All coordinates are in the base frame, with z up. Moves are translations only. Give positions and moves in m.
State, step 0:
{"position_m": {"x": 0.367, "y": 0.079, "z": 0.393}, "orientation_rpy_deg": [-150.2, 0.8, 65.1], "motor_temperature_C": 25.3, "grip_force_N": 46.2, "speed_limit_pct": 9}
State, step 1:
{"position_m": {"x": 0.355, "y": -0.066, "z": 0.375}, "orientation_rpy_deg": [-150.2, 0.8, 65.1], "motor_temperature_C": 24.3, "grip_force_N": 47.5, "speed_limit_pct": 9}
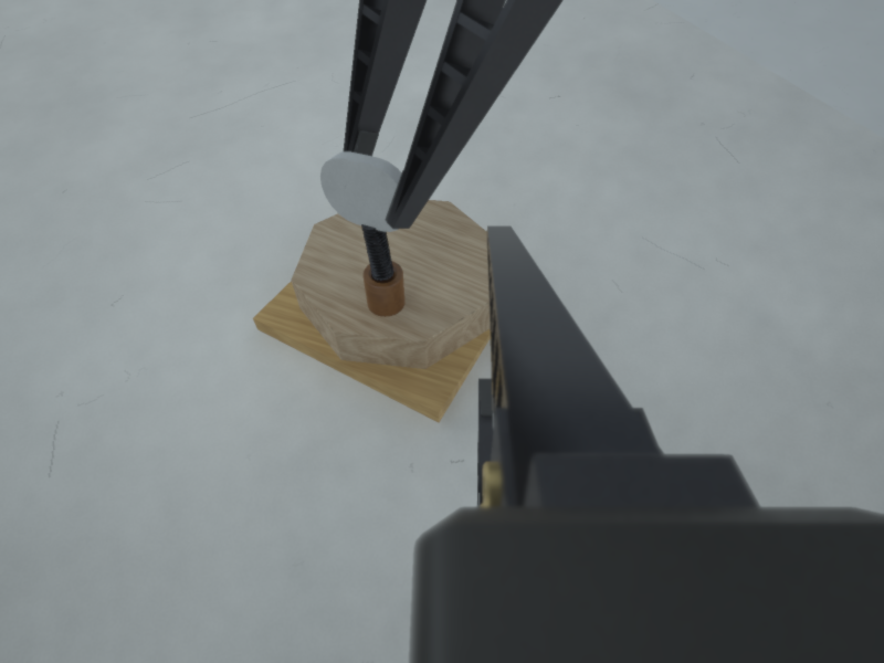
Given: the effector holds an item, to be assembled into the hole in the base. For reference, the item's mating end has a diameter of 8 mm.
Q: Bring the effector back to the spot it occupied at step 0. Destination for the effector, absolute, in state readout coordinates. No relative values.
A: {"x": 0.367, "y": 0.079, "z": 0.393}
